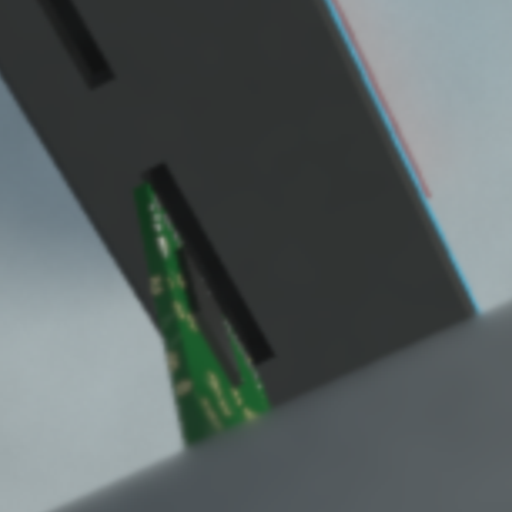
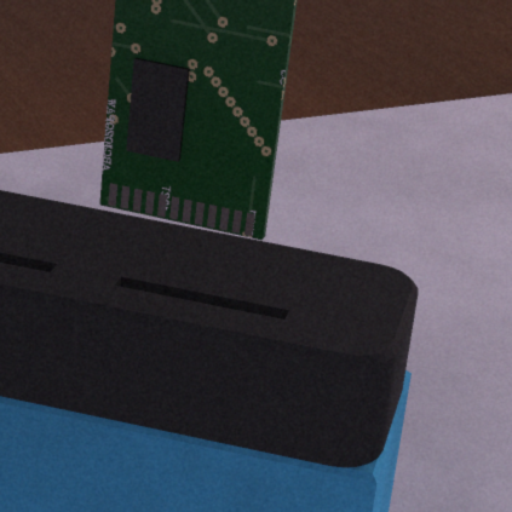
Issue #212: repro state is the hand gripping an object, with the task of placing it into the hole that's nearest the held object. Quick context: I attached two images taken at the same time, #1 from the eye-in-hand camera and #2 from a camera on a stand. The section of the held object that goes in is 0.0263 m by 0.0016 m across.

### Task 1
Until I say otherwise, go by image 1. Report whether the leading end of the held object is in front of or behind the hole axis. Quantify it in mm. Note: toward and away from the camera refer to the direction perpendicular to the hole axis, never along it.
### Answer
In front, 3.8 mm
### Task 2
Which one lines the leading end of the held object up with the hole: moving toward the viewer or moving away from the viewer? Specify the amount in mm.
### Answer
Away, 3.8 mm
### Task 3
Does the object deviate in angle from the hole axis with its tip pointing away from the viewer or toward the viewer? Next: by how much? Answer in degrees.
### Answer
Away, 1°
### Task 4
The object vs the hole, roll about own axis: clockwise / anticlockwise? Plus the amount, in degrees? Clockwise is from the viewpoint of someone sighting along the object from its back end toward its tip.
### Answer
Clockwise, 1°
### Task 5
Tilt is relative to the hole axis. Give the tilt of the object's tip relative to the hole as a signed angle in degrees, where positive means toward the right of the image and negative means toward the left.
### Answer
-5°
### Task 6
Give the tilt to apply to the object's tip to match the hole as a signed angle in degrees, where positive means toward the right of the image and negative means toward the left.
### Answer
+5°
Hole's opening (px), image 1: (210, 268)
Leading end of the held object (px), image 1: (199, 287)
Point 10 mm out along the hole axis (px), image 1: (213, 308)
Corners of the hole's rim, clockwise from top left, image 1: (138, 174), (164, 161), (276, 356), (252, 368)
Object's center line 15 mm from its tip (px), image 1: (217, 354)
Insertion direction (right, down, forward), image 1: [-0.07, -0.41, 0.91]
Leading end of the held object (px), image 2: (182, 221)
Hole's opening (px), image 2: (201, 297)
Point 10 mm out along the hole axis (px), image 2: (205, 241)
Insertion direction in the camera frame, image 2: [-0.12, 0.85, 0.51]
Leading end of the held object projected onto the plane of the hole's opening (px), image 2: (177, 292)
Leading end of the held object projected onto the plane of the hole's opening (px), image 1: (195, 239)
